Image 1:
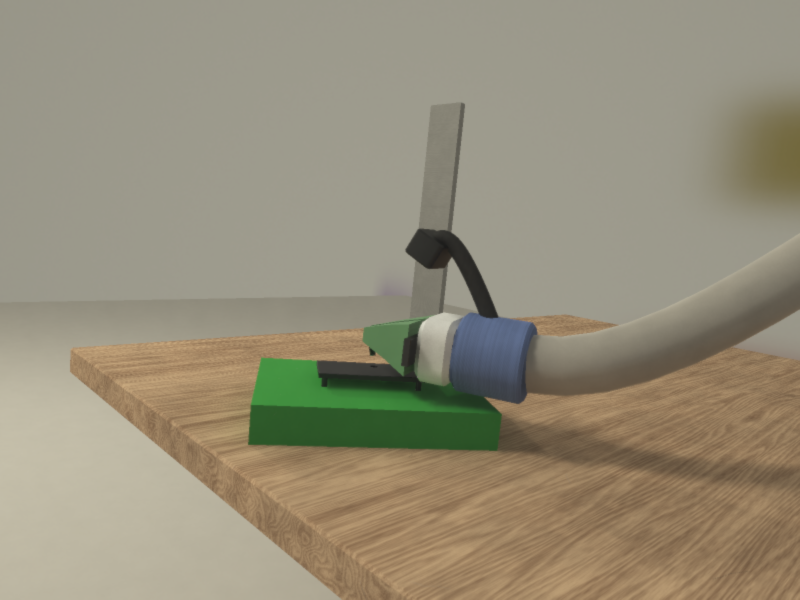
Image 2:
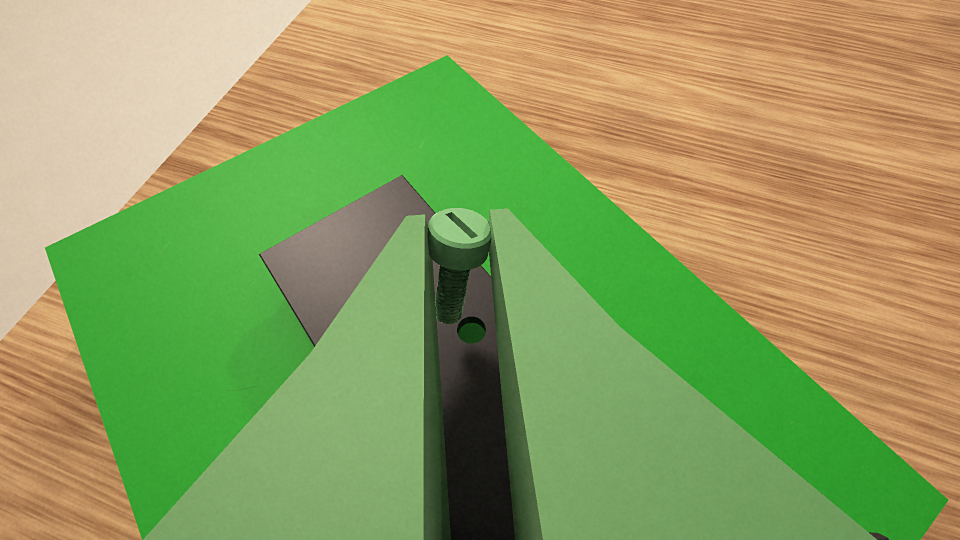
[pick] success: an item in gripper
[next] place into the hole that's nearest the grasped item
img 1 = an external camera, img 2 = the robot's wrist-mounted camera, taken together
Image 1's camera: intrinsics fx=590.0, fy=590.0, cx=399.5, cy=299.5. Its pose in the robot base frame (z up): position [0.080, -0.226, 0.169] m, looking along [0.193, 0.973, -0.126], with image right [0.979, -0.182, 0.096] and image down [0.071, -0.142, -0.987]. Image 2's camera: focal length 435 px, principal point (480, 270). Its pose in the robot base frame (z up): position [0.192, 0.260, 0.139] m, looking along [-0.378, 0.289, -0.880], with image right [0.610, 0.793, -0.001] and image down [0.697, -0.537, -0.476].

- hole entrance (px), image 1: (373, 366)
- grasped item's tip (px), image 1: (372, 355)
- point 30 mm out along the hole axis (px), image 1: (377, 333)
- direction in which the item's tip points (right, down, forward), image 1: [0.13, 0.98, -0.16]
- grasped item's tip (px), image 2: (447, 314)
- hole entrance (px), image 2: (471, 329)
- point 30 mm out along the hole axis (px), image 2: (468, 268)
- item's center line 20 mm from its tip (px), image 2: (458, 241)
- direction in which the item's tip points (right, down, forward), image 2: [-0.15, 0.73, 0.67]
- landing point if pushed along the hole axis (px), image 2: (450, 331)
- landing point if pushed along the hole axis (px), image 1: (371, 367)

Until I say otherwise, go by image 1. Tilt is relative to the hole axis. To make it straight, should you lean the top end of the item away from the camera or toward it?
toward

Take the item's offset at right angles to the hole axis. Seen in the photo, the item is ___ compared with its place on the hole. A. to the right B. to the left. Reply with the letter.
B

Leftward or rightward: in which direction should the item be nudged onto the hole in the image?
Rightward

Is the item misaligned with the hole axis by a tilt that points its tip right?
yes

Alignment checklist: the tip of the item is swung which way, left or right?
right

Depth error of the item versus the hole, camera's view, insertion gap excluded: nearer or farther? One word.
nearer

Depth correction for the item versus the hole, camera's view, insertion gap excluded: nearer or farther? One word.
farther

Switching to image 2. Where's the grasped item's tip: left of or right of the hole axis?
left
